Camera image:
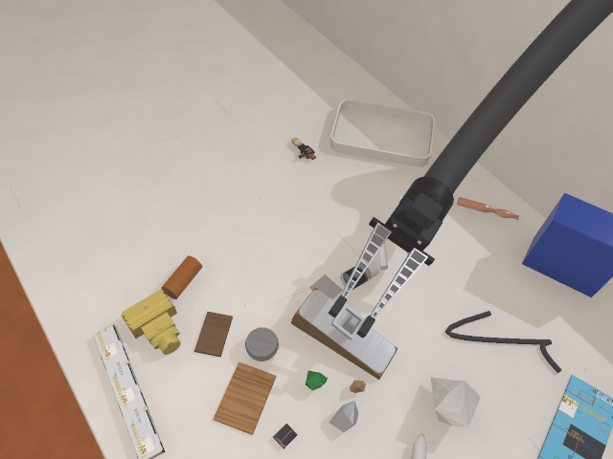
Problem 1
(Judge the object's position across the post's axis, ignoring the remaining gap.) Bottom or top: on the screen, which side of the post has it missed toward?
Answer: bottom

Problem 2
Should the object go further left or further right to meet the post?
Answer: right
